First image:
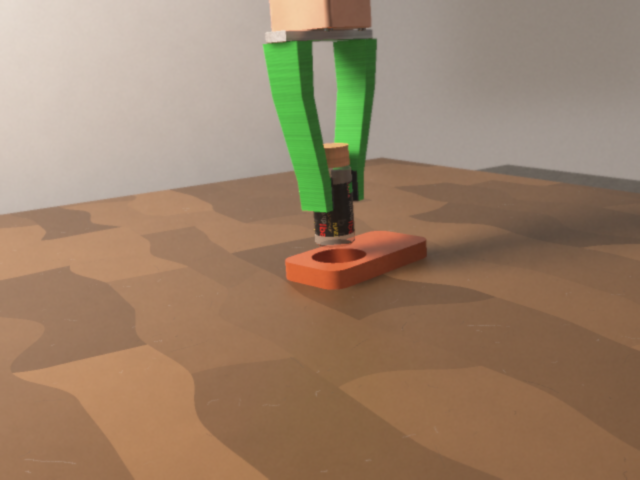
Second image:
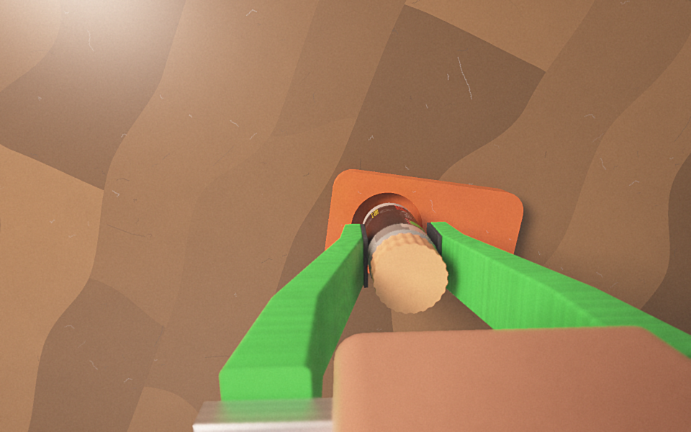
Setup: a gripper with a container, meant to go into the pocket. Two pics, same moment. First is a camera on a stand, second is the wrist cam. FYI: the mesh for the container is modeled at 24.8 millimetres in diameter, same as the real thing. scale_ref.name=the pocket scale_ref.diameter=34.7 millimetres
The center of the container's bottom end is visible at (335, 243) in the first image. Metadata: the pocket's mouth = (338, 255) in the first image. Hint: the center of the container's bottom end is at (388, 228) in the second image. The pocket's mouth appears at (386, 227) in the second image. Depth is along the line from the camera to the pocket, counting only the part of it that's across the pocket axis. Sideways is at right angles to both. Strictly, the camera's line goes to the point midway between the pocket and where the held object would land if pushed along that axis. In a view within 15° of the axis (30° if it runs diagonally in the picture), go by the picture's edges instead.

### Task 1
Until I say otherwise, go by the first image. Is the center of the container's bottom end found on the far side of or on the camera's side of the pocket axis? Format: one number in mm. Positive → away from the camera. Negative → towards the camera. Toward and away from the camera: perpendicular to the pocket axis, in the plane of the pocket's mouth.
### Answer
1.1
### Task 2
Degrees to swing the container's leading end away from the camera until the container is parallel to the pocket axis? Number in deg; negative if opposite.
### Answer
0
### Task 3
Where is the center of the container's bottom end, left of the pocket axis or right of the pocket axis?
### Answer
Left
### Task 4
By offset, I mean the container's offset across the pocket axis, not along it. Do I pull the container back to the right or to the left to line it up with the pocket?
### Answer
right
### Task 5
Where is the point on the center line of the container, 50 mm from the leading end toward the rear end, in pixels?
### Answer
(330, 163)
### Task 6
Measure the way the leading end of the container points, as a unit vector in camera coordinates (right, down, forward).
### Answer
[0.07, 0.97, 0.24]
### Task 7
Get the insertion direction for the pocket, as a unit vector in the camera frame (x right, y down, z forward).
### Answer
[0.07, 0.97, 0.23]
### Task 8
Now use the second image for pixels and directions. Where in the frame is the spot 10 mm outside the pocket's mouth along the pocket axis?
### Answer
(389, 233)
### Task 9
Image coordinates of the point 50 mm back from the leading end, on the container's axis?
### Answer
(405, 266)
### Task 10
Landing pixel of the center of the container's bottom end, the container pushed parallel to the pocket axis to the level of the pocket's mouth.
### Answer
(386, 223)
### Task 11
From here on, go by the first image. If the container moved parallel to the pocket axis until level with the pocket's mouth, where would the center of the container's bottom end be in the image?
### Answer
(336, 255)
